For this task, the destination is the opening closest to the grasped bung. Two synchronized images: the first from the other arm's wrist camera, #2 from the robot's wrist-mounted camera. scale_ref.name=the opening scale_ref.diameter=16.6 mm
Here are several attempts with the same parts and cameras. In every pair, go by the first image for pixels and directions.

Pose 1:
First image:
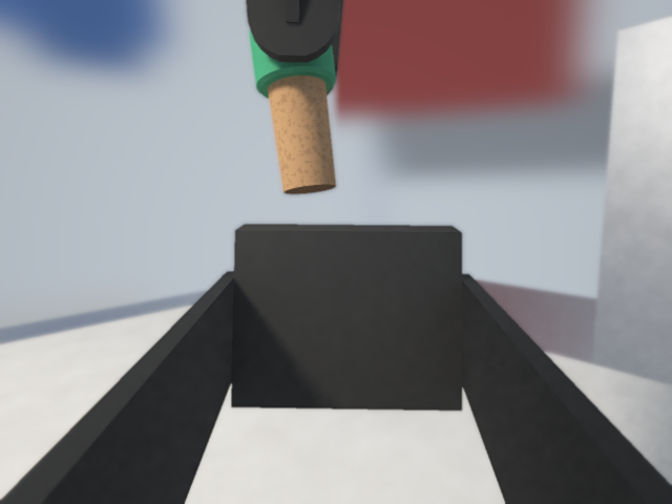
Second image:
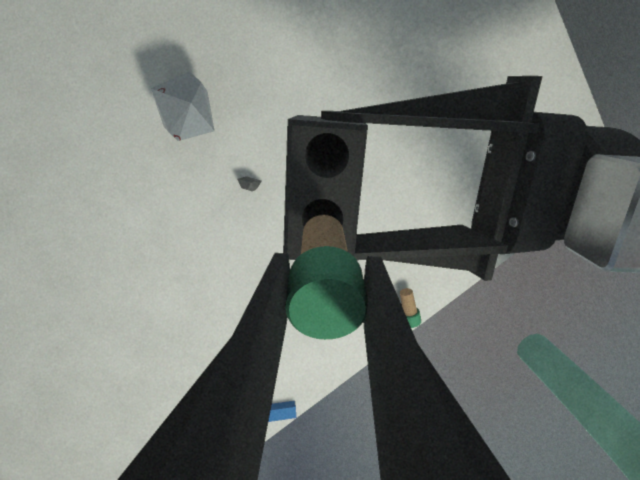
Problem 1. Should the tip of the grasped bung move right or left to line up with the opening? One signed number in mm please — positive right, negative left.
2.2

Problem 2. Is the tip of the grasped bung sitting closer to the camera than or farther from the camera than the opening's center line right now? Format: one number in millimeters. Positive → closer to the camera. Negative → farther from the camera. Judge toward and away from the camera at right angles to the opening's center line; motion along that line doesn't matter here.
0.5
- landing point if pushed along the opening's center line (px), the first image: [309, 228]
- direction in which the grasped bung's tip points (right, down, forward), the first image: [0.13, 0.99, 0.02]

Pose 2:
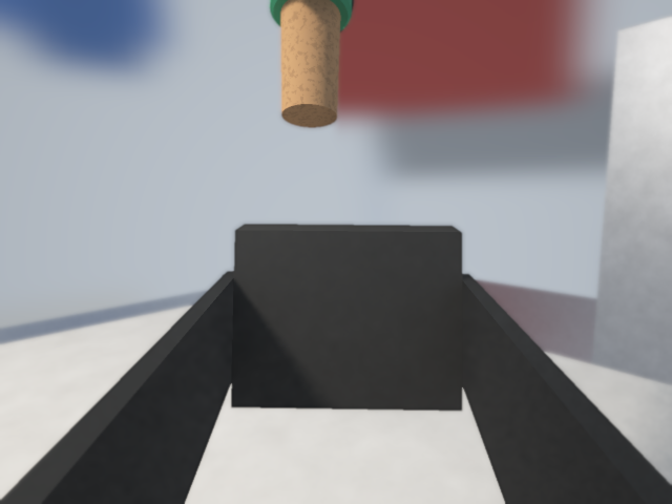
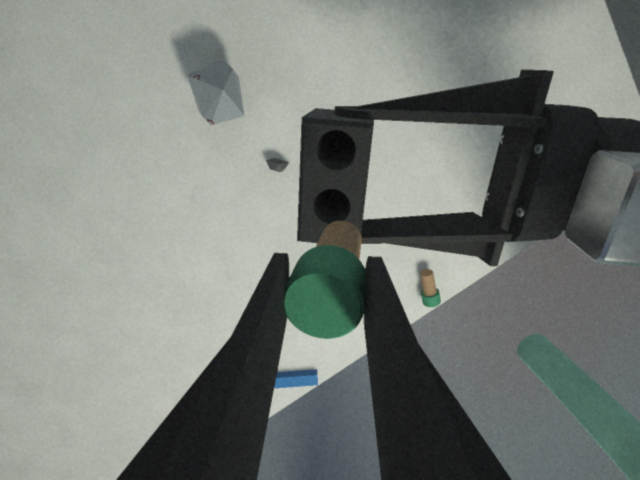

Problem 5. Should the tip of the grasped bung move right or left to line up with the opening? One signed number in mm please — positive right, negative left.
2.6

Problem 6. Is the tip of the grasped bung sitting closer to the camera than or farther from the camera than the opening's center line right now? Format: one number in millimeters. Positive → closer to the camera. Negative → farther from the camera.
6.4
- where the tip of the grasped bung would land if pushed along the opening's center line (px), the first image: [308, 226]
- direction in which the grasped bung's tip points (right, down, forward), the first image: [-0.01, 1.00, -0.08]

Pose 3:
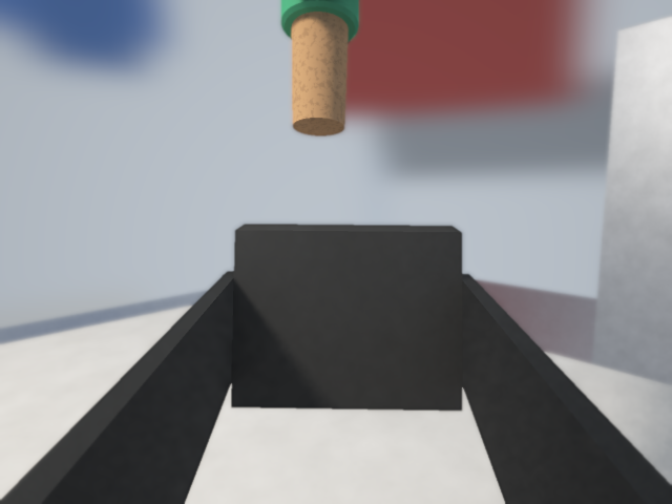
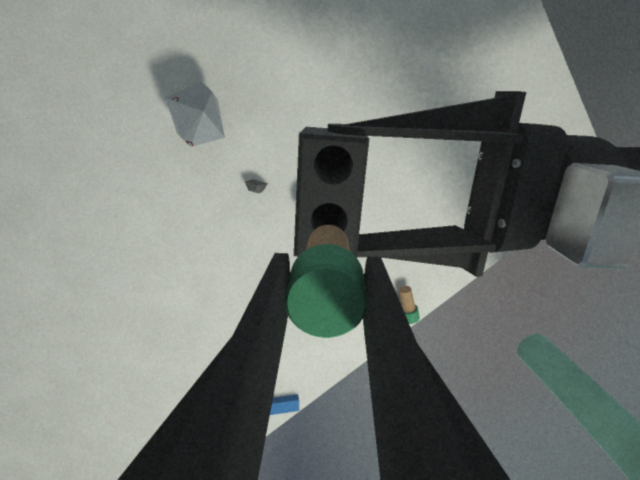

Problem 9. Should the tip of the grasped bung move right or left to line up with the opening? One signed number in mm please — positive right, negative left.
0.0

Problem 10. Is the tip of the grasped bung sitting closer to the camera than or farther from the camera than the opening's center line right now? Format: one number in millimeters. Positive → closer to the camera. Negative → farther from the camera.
0.0
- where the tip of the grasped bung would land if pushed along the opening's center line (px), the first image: [317, 229]
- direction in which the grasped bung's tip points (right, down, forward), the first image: [-0.01, 1.00, -0.04]

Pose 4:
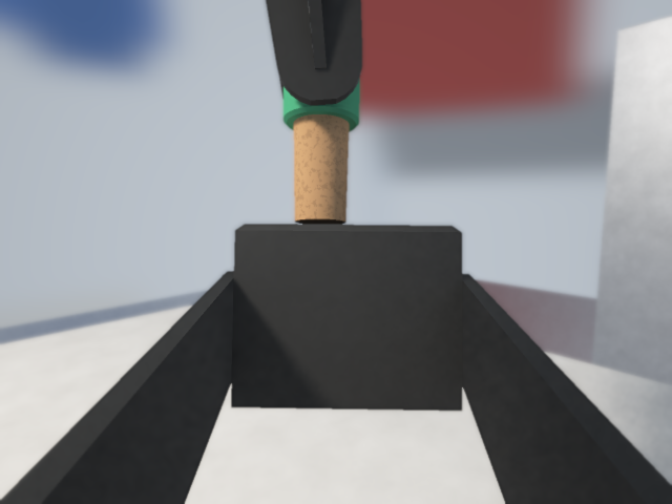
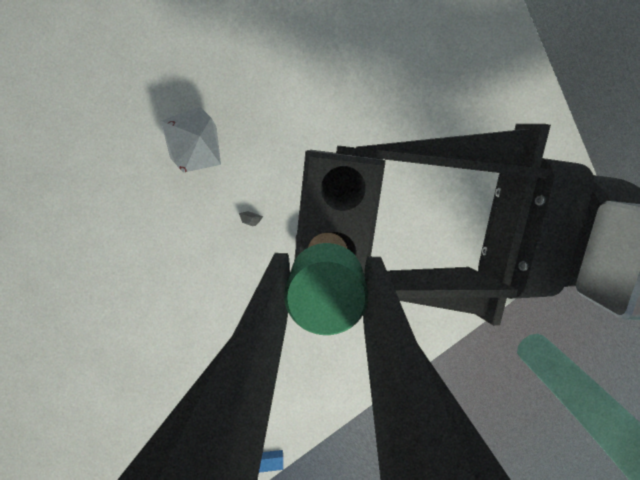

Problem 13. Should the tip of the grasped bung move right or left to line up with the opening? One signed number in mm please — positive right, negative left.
-0.8

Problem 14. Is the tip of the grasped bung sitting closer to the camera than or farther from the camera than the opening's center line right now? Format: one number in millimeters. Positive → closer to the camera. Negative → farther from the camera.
-2.9
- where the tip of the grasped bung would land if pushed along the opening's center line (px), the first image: [320, 230]
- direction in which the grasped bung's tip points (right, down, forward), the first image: [-0.01, 1.00, -0.04]

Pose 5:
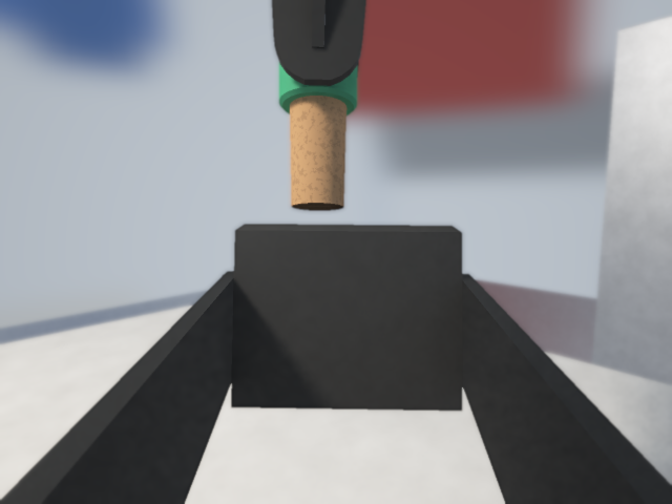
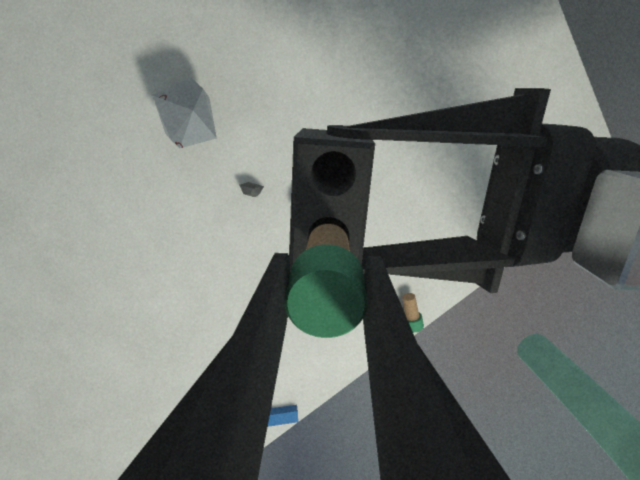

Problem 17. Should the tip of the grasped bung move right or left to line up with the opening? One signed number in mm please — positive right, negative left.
0.0

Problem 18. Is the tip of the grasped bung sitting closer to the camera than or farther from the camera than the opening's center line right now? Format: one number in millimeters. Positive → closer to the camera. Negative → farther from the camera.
0.0
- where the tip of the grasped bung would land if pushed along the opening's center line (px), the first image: [317, 229]
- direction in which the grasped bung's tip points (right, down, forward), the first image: [0.00, 1.00, -0.04]
